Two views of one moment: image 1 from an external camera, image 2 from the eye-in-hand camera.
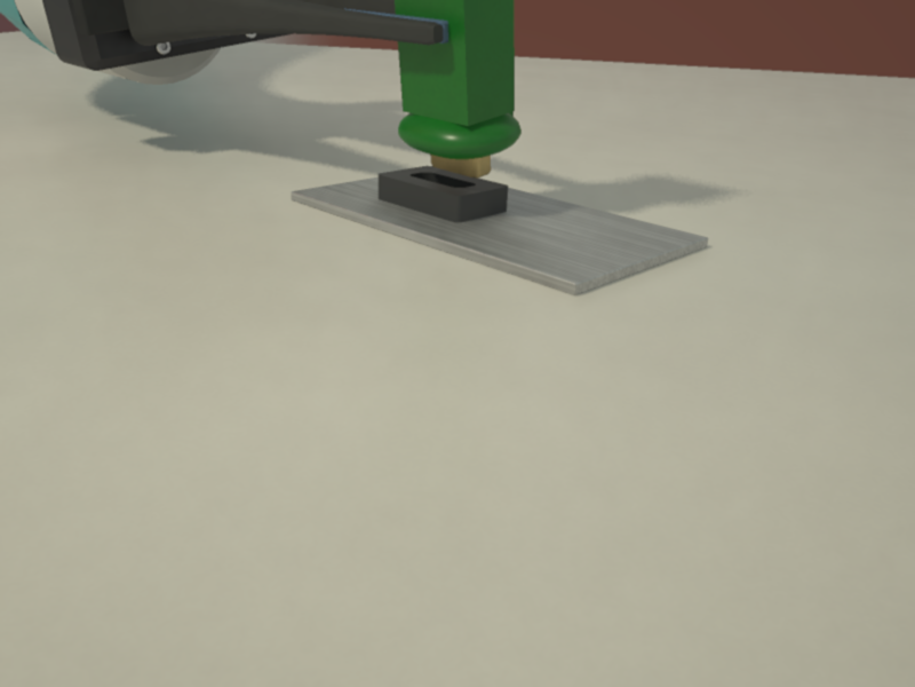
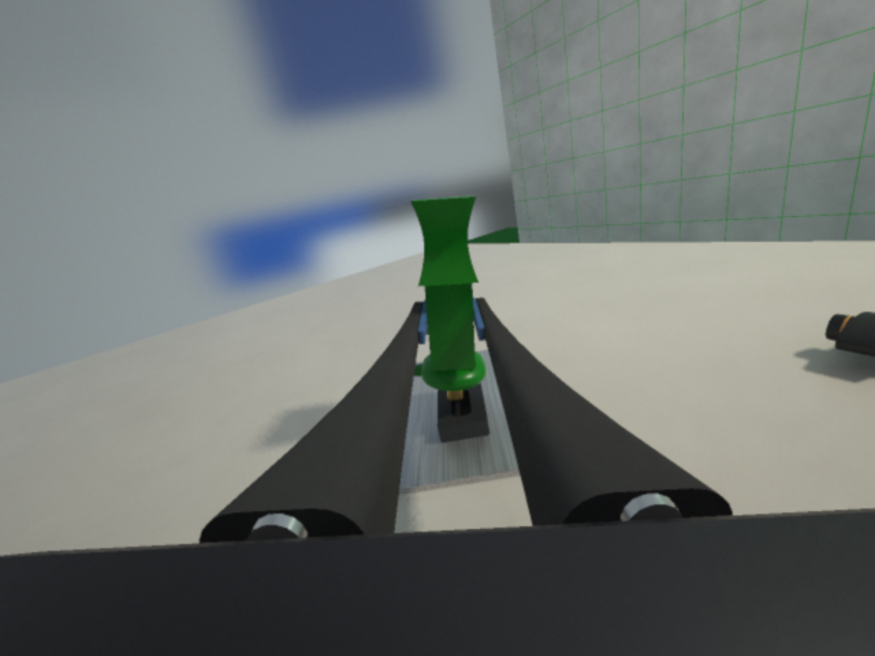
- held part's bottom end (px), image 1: [460, 169]
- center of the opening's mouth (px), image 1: [442, 179]
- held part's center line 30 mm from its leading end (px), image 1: [455, 52]
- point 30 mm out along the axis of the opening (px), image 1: [446, 63]
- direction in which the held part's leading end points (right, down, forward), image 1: [0.04, 0.87, 0.50]
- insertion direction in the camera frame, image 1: [-0.04, 0.91, 0.40]
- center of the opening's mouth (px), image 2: [460, 402]
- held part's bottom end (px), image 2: [454, 390]
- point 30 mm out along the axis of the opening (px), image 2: [447, 337]
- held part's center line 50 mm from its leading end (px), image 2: [447, 275]
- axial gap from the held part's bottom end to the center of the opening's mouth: 3.5 mm
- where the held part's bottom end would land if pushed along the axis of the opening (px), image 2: [456, 396]
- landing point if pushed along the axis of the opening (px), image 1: [459, 182]
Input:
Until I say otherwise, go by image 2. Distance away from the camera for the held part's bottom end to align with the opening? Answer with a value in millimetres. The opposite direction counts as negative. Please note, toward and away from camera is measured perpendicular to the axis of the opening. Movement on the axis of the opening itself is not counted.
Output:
-5.2
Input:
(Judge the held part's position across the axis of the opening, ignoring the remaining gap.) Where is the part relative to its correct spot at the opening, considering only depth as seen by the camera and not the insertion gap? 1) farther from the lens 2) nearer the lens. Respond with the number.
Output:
1
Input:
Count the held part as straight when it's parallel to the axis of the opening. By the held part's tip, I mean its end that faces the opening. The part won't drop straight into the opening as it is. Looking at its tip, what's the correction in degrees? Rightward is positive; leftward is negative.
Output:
+8°
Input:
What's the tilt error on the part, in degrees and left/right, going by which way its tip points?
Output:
8° left
